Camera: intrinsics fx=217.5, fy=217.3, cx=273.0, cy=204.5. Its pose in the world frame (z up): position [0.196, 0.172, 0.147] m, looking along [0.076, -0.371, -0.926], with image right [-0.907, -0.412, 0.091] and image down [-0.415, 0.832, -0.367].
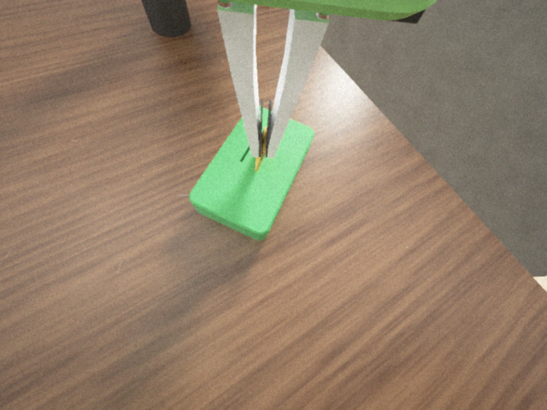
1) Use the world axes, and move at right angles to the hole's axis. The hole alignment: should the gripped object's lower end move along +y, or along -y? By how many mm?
-y, 5 mm
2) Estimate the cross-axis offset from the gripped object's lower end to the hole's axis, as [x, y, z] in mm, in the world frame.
[12.6, -4.9, 0.0]
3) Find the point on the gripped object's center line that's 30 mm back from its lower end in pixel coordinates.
(264, 140)
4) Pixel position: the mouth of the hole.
(247, 151)
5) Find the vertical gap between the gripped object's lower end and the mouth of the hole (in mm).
2 mm
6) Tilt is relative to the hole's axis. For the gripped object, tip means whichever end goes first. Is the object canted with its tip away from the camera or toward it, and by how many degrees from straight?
Tip away from the camera, 3.8°
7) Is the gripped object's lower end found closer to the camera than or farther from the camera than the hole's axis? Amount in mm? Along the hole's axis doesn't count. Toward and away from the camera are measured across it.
Closer, 10 mm
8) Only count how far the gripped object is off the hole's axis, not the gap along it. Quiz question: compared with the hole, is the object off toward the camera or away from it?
Toward it
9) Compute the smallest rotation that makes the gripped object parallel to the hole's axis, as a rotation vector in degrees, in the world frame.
[-1, 11, 0]
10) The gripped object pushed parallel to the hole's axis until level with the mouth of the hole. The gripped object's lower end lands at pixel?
(256, 161)
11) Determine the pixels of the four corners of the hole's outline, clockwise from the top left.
(251, 141), (254, 142), (242, 162), (239, 161)
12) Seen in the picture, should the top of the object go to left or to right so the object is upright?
left
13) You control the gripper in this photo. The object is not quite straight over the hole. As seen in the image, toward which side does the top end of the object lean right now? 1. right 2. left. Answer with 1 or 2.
1
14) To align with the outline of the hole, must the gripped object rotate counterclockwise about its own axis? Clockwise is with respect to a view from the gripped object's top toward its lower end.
No
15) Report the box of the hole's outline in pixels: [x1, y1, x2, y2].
[239, 141, 254, 162]
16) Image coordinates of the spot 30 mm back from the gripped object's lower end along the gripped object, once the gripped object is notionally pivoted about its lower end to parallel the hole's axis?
(257, 138)
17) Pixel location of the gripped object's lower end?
(256, 159)
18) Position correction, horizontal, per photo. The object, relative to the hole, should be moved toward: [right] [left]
Left
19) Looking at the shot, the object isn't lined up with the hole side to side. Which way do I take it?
Left
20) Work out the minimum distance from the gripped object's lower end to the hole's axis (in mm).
14 mm
